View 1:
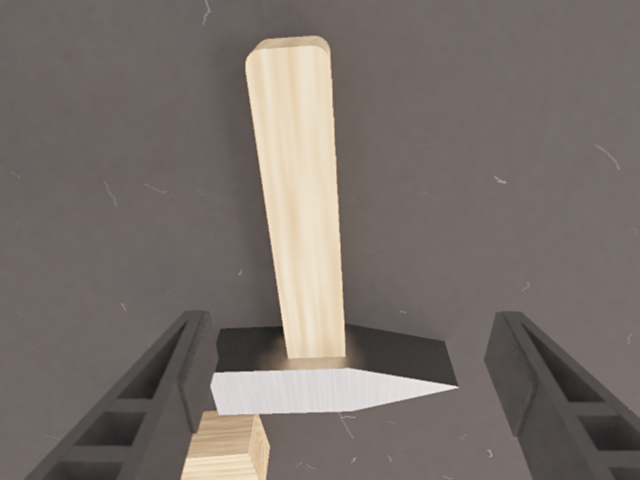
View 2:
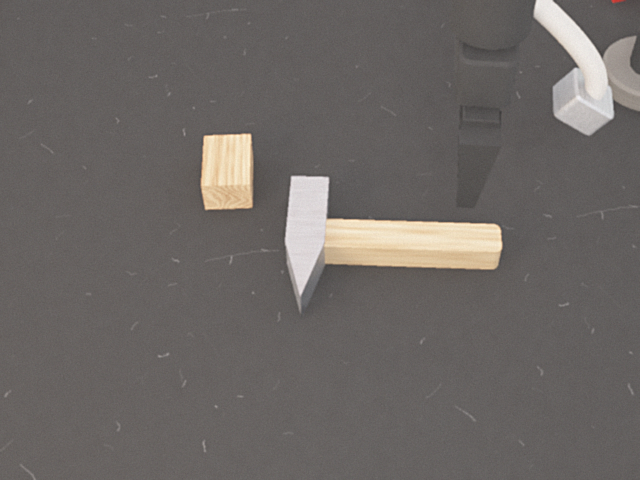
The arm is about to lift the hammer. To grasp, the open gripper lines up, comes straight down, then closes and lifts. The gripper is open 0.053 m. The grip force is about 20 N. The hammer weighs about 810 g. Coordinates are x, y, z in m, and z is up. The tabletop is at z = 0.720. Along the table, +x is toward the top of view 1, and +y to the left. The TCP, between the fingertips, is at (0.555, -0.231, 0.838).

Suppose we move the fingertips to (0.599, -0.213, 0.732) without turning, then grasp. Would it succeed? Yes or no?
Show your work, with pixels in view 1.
Open fingertips: (211, 22) and (365, 21)
Their height above the table: 0.012 m
Way in: clear.
The fingers overlap it by 0.012 m from their tips.
They meet a corner or a slope.
That's too steep for friction to hold.
Answer: No
